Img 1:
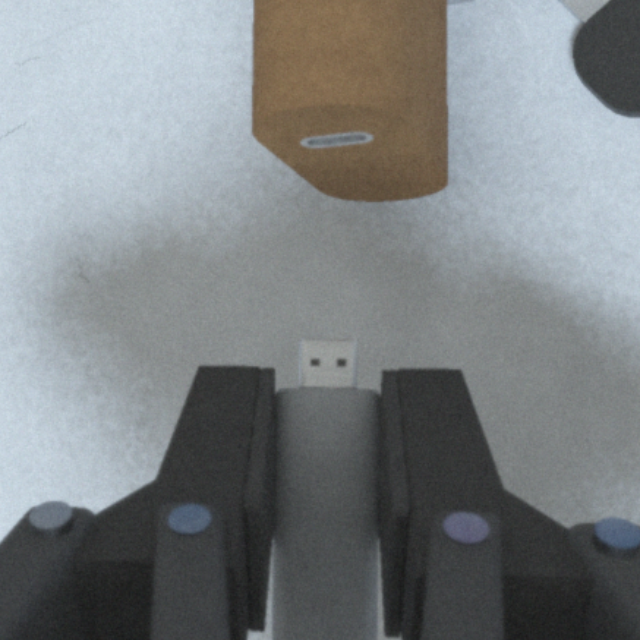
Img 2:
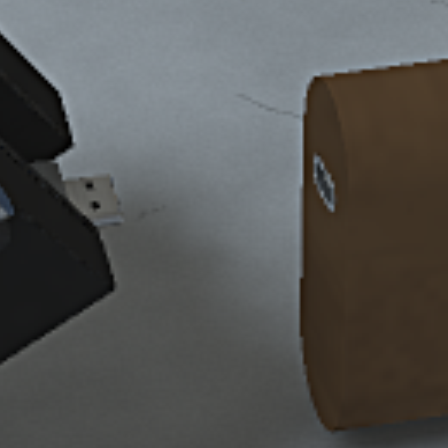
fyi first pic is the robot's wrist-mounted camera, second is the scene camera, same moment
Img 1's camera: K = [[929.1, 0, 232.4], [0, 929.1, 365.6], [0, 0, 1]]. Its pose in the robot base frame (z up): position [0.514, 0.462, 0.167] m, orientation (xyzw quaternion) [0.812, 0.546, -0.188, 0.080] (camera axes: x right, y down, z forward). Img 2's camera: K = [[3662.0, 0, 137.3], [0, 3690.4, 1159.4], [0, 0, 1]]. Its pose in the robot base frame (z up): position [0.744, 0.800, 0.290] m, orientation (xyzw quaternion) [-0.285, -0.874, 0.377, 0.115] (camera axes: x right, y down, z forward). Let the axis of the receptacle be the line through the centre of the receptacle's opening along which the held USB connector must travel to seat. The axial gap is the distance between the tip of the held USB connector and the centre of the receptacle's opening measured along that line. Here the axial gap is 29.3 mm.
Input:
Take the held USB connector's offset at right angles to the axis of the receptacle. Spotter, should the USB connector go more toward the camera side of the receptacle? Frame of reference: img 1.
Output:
No
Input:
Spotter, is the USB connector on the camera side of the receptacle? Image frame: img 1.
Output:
Yes
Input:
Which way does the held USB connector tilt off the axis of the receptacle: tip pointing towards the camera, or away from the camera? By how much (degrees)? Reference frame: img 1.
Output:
0°
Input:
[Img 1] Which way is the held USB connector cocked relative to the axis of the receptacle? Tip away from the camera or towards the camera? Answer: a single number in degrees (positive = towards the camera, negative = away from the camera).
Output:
0
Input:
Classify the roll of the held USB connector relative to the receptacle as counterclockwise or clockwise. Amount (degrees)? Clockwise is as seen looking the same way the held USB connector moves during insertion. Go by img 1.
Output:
clockwise, 17°
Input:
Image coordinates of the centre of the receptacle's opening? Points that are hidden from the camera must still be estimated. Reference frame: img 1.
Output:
[336, 140]
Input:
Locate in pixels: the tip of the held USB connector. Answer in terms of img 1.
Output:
[328, 339]
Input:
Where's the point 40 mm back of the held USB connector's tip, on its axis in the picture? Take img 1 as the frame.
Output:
[324, 627]
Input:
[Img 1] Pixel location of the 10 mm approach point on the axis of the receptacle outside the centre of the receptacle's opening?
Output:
[336, 207]
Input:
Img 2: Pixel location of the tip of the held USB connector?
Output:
[115, 199]
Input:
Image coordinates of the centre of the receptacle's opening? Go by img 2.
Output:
[324, 183]
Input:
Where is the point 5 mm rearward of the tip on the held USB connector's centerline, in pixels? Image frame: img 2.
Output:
[79, 203]
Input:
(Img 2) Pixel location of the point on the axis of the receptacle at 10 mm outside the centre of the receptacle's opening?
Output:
[254, 193]
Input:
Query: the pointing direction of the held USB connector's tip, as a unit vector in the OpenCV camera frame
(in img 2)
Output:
[0.97, -0.17, 0.16]
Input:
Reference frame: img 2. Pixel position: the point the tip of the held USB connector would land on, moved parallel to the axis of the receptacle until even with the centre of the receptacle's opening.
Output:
[323, 170]
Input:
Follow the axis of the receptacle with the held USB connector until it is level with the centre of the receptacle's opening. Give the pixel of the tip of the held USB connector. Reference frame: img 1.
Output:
[329, 137]
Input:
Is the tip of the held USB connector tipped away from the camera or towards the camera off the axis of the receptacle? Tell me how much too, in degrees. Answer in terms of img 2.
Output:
0°
